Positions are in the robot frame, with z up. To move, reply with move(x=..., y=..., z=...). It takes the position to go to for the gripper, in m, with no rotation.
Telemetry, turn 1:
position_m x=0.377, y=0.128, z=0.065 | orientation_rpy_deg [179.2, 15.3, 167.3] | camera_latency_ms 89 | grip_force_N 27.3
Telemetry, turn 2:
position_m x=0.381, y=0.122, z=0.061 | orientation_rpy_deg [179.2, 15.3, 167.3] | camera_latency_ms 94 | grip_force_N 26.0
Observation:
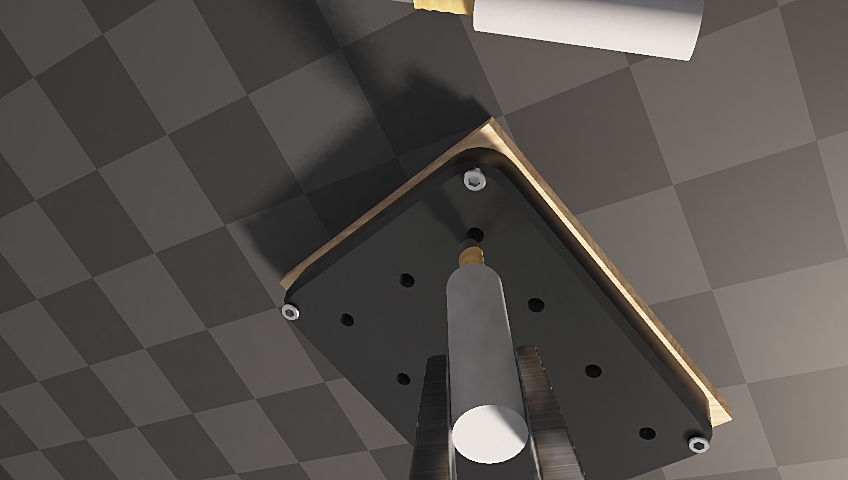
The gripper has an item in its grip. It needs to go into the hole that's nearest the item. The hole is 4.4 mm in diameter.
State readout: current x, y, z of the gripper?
x=0.381, y=0.122, z=0.061
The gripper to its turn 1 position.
move(x=0.377, y=0.128, z=0.065)
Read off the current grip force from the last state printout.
26.0 N
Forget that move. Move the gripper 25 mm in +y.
move(x=0.381, y=0.147, z=0.061)
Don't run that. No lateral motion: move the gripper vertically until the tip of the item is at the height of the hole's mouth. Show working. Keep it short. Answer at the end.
Now at x=0.381, y=0.122, z=0.061
Move by x=0.000, y=0.000, z=-0.001
x: 0.381 + 0.000 = 0.381
y: 0.122 + 0.000 = 0.122
z: 0.061 - 0.001 = 0.060
Answer: move(x=0.381, y=0.122, z=0.060)
